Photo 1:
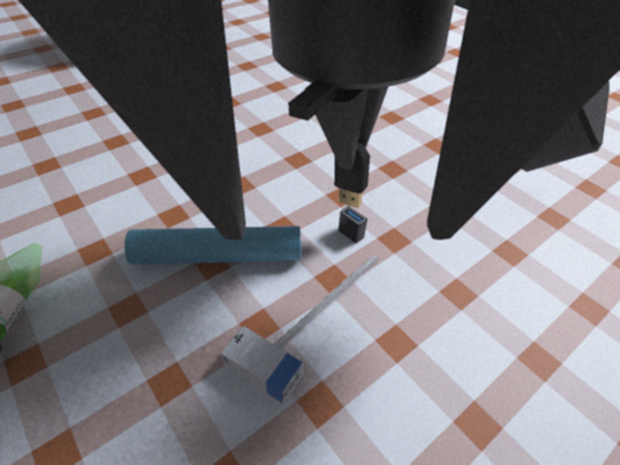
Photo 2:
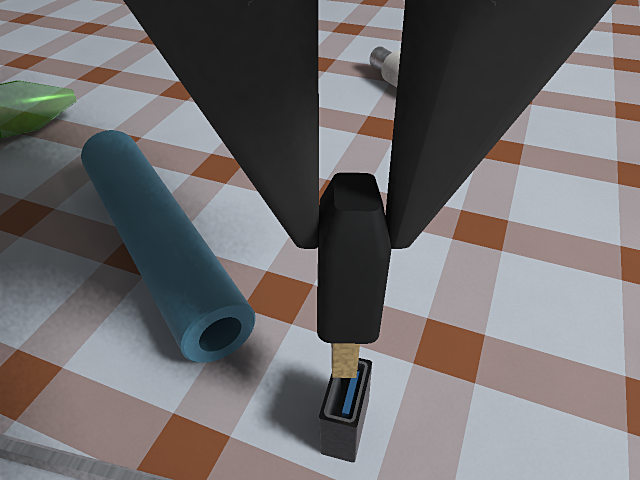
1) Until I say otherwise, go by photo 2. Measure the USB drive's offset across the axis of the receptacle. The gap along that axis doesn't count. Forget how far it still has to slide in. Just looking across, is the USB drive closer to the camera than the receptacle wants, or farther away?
farther away
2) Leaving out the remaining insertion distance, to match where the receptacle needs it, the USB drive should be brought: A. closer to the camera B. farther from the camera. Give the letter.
A
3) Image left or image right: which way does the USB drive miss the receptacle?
Image left
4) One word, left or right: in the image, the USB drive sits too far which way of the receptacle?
left
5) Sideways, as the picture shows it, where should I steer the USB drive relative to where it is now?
Further right
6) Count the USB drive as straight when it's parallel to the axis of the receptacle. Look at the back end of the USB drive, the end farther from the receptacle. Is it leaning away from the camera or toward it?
Away
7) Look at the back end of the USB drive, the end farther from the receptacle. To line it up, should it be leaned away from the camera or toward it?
Toward it
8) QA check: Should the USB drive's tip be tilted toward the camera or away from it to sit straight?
The tip should be tilted 5° away from the camera.
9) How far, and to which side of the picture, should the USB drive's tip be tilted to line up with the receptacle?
2° to the right
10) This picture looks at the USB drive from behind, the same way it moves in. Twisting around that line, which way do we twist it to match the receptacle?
Clockwise.
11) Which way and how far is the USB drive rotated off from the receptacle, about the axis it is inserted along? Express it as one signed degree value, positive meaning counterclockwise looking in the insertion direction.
+16°
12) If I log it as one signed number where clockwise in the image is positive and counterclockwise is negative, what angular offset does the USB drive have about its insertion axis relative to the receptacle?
-16°
